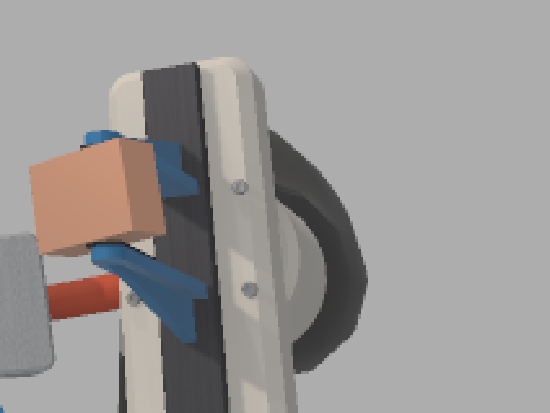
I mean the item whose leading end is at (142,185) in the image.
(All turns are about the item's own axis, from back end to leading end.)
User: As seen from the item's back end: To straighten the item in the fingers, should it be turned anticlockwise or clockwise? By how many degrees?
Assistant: Anticlockwise, 4°
